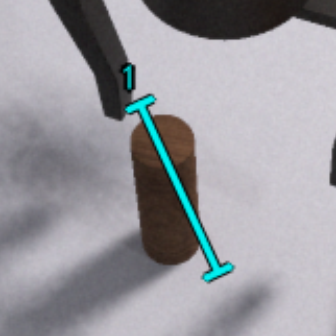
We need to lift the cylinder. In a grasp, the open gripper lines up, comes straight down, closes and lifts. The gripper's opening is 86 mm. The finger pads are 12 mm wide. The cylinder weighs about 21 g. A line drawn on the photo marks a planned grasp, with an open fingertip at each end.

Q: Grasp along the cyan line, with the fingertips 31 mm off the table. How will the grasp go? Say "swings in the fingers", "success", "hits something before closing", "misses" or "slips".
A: success
